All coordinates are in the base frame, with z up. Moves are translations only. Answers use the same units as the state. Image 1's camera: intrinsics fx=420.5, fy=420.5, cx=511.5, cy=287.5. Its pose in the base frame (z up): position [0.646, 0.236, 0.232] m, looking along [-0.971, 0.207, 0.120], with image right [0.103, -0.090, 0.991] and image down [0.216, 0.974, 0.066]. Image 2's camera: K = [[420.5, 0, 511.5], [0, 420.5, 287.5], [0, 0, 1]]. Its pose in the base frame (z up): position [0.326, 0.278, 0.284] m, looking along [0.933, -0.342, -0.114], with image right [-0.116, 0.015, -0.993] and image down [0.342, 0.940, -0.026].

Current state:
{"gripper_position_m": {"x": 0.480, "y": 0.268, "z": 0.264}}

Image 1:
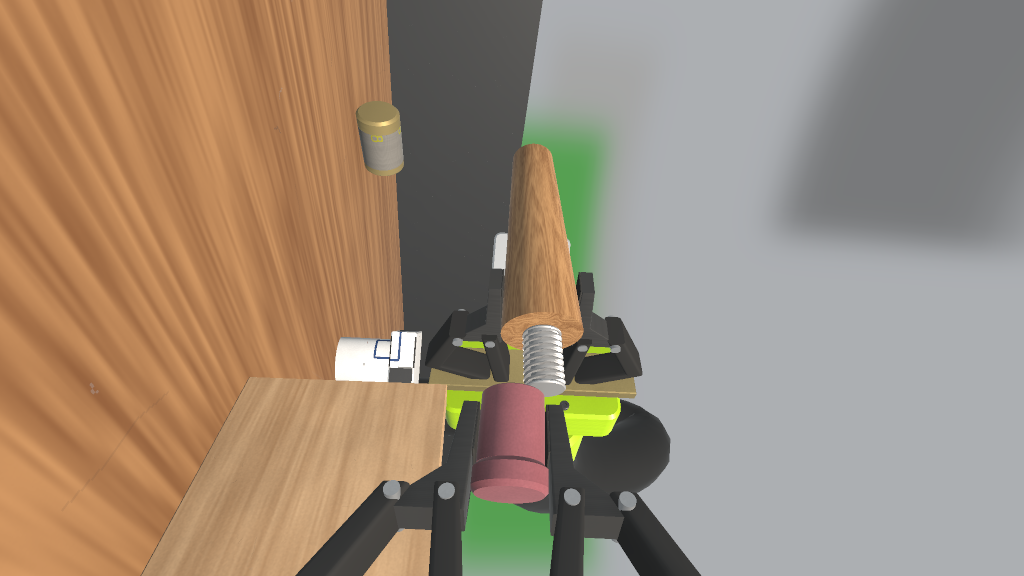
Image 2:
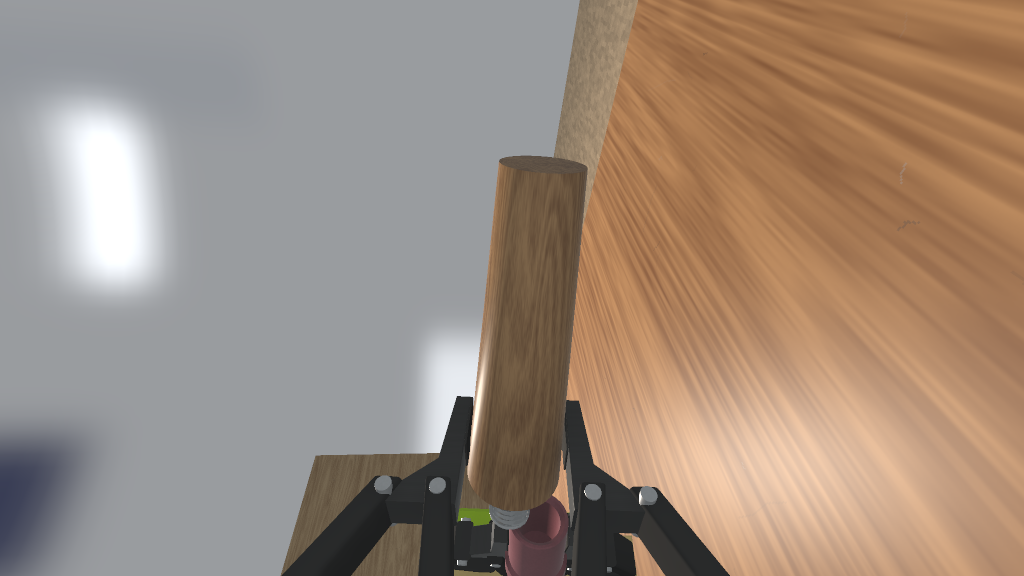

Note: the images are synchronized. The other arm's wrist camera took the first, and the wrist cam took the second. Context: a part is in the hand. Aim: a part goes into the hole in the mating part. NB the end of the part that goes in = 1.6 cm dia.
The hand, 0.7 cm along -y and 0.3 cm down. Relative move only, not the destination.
{"x": 0.000, "y": -0.007, "z": -0.003}
